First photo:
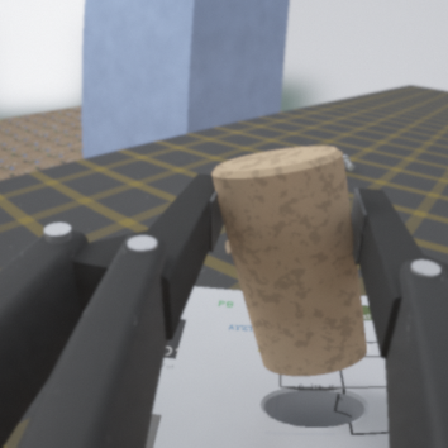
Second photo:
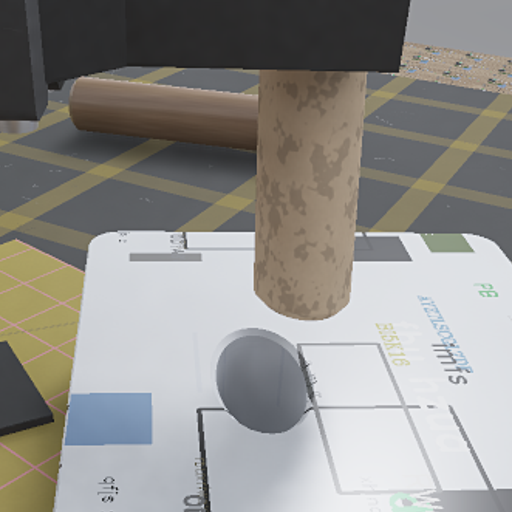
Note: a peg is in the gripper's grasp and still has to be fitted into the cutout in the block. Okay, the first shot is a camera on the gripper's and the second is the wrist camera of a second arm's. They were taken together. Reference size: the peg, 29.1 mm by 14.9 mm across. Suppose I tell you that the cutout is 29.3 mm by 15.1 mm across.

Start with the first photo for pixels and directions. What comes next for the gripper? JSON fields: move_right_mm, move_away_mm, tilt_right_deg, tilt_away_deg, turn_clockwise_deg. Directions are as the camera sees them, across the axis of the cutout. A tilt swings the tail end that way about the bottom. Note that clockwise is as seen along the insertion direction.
{"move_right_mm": 2.1, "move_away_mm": -5.1, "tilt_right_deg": 14, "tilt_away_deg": 3, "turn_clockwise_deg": -3}
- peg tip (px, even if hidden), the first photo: [315, 359]
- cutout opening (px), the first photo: [315, 406]
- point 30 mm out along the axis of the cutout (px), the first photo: [328, 328]
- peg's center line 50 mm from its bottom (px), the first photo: [282, 197]
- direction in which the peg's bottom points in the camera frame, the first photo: [0.16, 0.95, 0.28]
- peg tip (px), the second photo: [300, 297]
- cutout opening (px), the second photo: [261, 375]
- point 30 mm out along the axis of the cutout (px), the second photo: [275, 203]
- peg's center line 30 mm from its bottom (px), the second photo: [310, 93]
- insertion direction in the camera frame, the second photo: [-0.04, 0.79, 0.61]
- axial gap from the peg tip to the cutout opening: 14.1 mm
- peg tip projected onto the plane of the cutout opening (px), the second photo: [292, 371]
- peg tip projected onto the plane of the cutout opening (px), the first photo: [310, 393]
